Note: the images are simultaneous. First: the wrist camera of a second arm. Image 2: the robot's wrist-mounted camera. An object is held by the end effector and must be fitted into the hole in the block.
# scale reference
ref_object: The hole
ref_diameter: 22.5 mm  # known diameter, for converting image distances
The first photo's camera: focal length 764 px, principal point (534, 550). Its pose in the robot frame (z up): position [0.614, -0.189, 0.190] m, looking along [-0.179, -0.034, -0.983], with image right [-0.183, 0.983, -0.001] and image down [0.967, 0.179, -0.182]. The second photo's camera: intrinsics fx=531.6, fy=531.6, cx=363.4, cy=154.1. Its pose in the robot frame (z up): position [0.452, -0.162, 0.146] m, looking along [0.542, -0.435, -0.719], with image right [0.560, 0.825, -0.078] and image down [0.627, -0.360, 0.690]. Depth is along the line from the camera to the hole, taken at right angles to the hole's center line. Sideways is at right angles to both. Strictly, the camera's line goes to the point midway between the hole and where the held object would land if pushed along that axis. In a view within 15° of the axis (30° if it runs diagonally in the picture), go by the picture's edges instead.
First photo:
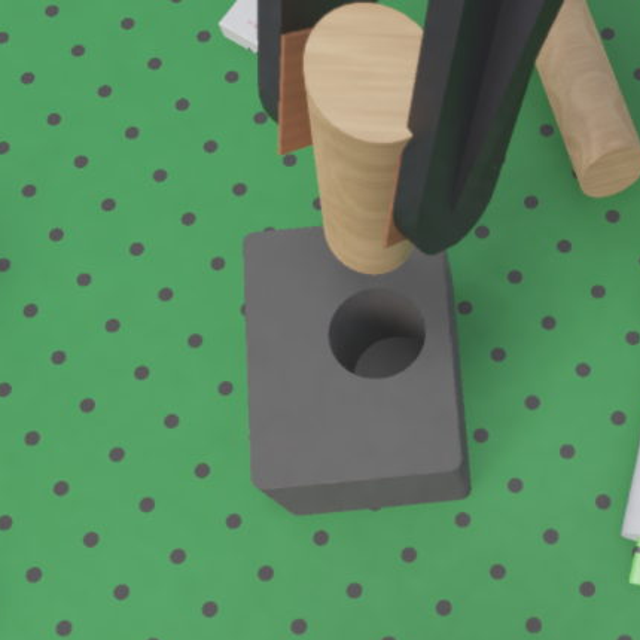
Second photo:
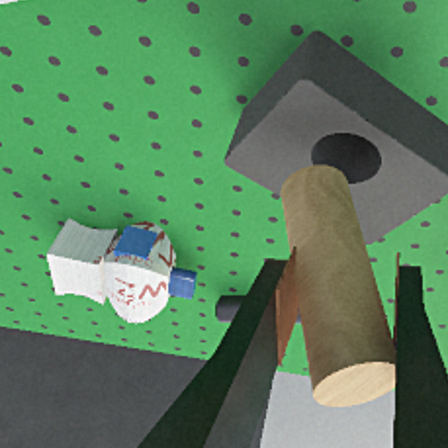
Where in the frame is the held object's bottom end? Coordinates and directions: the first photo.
(370, 228)
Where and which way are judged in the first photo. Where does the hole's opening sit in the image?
(377, 333)
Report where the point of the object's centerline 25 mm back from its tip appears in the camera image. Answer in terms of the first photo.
(371, 173)
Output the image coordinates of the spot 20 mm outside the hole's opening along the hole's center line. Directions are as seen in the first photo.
(357, 288)
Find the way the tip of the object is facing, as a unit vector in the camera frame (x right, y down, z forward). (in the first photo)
[-0.22, -0.03, 0.98]
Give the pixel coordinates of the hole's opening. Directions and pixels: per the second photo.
(346, 159)
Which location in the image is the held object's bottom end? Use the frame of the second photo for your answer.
(314, 189)
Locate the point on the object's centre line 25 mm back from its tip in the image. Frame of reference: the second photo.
(331, 264)
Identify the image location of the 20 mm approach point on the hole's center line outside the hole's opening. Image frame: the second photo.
(339, 207)
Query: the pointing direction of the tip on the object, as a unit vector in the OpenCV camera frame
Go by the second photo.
[-0.23, -0.67, 0.71]
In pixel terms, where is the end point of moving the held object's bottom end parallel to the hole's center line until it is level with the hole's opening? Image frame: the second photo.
(325, 134)
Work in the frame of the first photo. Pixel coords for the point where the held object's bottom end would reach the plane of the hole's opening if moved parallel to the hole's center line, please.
(391, 286)
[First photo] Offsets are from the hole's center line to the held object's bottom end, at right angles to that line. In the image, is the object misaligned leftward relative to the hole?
No
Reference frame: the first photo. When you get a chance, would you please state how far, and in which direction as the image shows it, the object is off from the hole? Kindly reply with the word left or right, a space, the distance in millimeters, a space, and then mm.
right 7 mm
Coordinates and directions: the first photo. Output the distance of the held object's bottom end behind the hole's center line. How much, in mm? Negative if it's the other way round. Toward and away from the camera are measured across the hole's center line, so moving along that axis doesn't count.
10
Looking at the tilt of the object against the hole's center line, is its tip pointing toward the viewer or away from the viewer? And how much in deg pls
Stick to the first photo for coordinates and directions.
16° away
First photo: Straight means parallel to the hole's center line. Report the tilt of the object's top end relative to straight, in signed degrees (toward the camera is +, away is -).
+16°
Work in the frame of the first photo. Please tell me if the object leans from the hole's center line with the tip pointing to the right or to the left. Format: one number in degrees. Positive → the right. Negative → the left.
-7
